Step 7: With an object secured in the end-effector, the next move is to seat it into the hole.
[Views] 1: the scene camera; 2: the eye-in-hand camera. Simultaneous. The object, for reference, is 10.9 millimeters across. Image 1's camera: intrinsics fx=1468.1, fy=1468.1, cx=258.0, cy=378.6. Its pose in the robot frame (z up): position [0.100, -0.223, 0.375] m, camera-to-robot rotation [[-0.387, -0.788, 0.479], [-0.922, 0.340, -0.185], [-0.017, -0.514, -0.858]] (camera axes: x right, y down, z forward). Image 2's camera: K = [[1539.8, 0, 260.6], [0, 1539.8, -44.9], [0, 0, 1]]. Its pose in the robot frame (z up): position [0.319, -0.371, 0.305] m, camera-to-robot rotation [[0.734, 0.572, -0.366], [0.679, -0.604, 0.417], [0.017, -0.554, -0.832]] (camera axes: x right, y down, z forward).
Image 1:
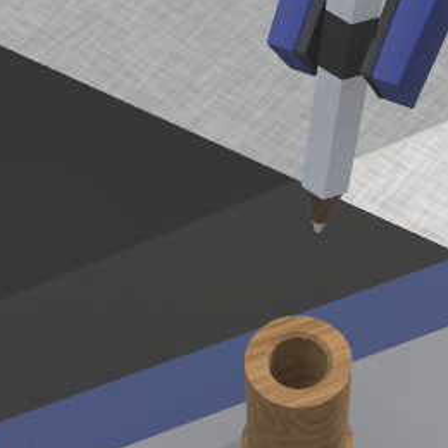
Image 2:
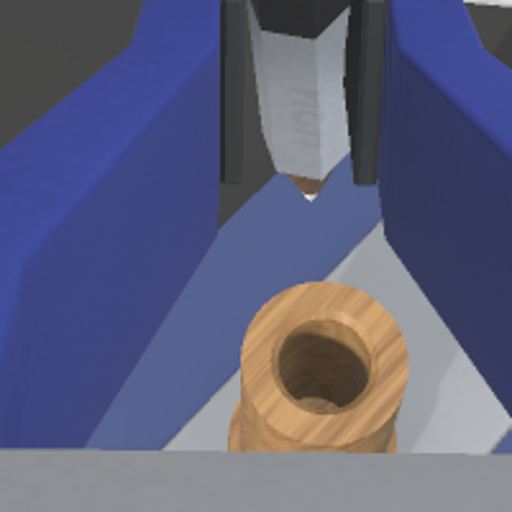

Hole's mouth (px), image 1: (298, 360)
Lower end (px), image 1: (317, 230)
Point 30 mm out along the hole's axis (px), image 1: (299, 292)
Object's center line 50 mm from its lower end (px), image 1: (343, 65)
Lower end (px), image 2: (310, 196)
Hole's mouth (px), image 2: (324, 361)
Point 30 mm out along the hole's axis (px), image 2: (335, 290)
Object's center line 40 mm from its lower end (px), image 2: (301, 50)
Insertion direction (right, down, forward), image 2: [-0.02, 0.55, 0.83]
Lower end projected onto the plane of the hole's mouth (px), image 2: (294, 351)
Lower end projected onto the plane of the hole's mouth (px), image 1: (313, 372)
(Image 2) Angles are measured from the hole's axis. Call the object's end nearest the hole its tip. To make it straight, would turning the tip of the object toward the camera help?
Yes
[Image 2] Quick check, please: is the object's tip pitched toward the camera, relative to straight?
No
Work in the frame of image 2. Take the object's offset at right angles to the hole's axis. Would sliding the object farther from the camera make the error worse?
Yes
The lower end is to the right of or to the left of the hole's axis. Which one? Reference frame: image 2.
Left
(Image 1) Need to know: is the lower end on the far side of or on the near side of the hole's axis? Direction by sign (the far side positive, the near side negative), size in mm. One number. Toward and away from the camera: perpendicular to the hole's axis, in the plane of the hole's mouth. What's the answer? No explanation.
-3.3
